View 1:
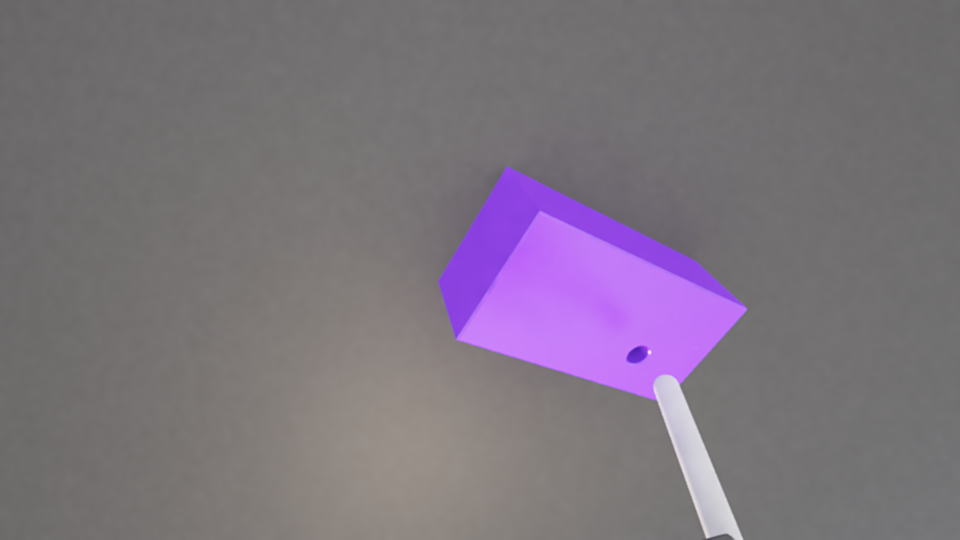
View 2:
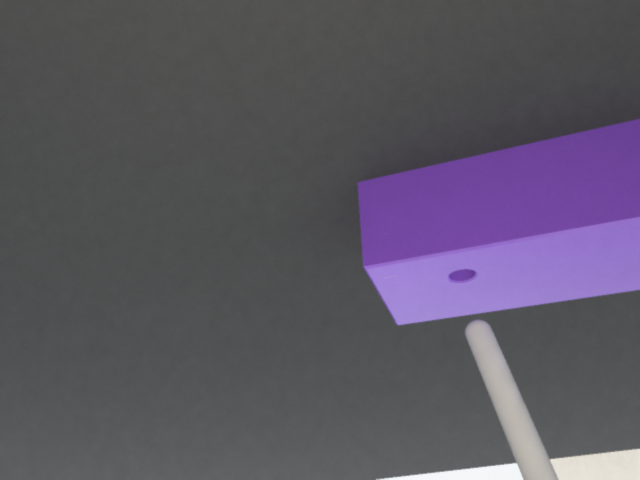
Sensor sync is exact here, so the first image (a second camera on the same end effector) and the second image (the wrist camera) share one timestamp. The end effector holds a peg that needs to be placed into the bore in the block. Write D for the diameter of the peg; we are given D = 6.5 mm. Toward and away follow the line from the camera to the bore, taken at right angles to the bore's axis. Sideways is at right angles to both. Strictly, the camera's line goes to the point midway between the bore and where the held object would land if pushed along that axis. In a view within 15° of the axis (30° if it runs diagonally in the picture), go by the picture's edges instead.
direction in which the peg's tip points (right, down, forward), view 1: [0.00, -0.57, 0.82]
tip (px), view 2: (474, 322)
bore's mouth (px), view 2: (462, 276)
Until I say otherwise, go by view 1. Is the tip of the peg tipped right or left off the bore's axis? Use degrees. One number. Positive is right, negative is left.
12
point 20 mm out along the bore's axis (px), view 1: (675, 406)
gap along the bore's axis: 12 mm
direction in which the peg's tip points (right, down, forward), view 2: [-0.15, -0.72, 0.68]
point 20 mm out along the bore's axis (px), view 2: (475, 349)
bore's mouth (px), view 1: (638, 355)
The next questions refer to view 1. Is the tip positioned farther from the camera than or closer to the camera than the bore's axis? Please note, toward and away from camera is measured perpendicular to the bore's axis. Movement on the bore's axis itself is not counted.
closer
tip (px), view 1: (662, 378)
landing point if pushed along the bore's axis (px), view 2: (466, 279)
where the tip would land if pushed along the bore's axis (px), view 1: (641, 349)
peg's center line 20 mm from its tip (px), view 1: (686, 439)
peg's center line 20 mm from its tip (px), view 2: (505, 395)
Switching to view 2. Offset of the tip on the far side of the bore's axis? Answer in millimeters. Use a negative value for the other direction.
2
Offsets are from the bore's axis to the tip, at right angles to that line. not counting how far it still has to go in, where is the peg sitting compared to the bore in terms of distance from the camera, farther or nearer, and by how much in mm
farther, 2 mm
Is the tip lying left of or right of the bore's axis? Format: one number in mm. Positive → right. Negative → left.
1
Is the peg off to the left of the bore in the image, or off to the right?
It's off to the right.
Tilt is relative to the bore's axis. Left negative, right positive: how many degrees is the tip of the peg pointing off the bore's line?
-11°
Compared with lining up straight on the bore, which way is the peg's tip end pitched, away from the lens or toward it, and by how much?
Away from the lens, 8°
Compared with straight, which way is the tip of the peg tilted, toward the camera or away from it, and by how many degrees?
Away from the camera, 8°
